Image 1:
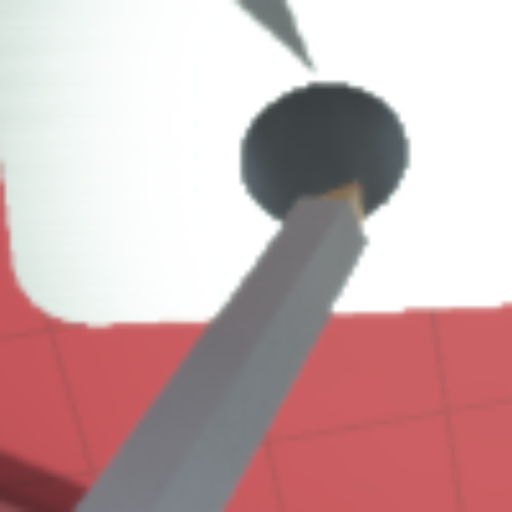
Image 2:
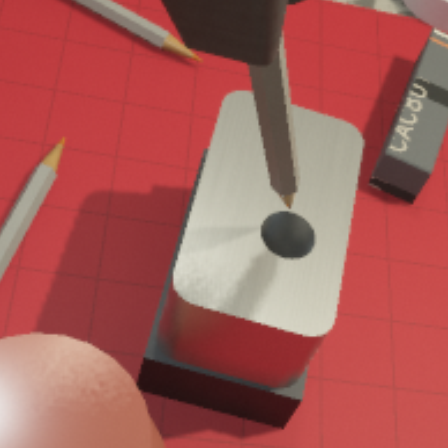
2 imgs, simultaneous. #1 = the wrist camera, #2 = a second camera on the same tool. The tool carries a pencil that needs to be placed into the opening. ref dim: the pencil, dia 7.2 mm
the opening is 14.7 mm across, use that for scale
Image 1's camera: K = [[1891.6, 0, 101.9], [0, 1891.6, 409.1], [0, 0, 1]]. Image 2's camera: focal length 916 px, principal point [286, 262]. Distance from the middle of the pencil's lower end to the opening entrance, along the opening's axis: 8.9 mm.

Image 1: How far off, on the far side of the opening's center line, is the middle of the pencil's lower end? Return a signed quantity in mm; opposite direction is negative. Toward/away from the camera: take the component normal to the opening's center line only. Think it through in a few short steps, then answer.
Image 1: leading end at [355, 187], opening at [323, 158]
Image 2: leading end at [289, 207], opening at [288, 234]
Let g be the gap along the axis, d the offset away from image 1's camera, and s the offset to the right in image 1
s ≈ 2.2 mm
In image 1 it looks 2.7 mm out along the axis: 0.5 g + 0.86 d - 0.01 s = 2.7
In image 2 it looks -2.6 mm across the axis (right is positive): 0.94 d - 0.34 s = -2.6
Solving: g = 8.8 mm, d = -2.0 mm
Answer: -2.0

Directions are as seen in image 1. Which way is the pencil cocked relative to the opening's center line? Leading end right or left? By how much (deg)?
12° right

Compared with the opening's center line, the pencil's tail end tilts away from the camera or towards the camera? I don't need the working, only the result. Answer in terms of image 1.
Towards

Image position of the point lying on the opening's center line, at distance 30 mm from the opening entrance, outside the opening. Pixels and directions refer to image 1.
[359, 364]

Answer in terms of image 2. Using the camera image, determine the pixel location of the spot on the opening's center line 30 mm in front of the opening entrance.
[320, 165]

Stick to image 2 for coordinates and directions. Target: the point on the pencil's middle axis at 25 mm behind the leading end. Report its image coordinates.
[282, 164]

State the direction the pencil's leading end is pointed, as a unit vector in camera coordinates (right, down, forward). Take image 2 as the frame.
[0.06, 0.33, 0.94]

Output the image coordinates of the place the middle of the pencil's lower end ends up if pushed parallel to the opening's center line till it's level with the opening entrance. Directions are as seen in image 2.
[280, 226]

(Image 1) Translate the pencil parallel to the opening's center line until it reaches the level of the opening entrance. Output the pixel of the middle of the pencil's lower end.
[345, 133]
